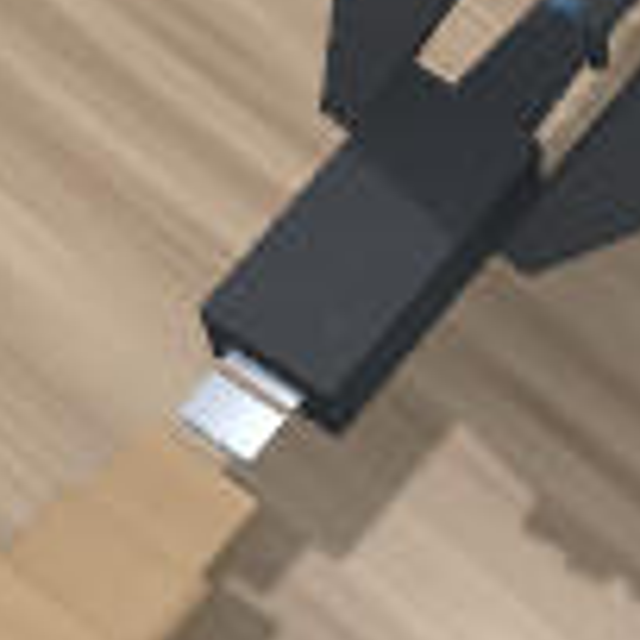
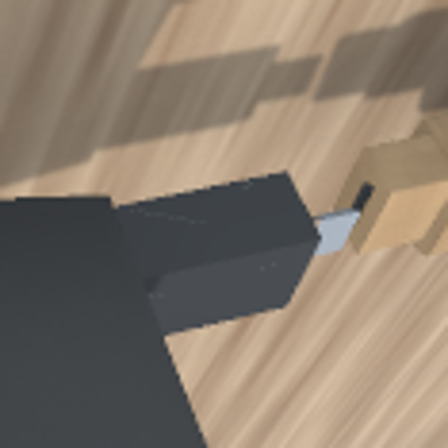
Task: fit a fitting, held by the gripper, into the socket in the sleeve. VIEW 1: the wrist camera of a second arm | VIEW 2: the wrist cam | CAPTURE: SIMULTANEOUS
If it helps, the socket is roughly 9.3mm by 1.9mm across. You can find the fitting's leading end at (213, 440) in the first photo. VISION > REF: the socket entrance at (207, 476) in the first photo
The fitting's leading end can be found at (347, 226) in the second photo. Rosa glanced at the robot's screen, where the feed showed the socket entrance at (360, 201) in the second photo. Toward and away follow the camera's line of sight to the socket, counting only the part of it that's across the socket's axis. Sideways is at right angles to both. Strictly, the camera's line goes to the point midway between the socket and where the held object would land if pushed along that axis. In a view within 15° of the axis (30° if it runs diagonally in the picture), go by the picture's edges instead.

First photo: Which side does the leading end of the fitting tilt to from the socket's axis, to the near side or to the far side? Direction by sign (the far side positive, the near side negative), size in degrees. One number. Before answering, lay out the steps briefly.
Leading end at (213, 440)
50 mm back along its center line: (520, 80)
If it were straight, that would be at (520, 80)
The difference has a component of 0.0 px to the near side
At about 4.58 px/mm, that's 0.0 / 4.58 = 0.0 mm
Its rear end leans asin(0.0 / 50) = 0° that way
Answer: 0
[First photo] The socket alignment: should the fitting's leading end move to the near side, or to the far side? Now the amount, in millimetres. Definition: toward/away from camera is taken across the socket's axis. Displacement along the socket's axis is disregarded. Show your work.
The first photo: leading end at (213, 440), socket at (207, 476)
The second photo: leading end at (347, 226), socket at (360, 201)
Let g be the gap along the axis, d the offset away from the first photo's camera, and s the offset to the right in the first photo
s ≈ -1.8 mm
In the first photo it looks 3.1 mm out along the axis: 0.97 g - 0.24 d = 3.1
In the second photo it looks 2.5 mm across the axis (down is positive): -0.65 d - 0.76 s = 2.5
Solving: g = 2.8 mm, d = -1.7 mm
Answer: Far side, 1.7 mm
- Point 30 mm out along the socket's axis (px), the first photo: (394, 255)
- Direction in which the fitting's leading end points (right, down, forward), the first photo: [-0.59, 0.77, -0.24]
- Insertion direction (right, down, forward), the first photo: [-0.59, 0.77, -0.24]
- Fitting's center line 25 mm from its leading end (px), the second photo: (166, 266)
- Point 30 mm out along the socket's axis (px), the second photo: (144, 248)
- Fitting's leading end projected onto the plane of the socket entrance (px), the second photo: (366, 221)
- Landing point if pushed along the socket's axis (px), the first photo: (195, 461)
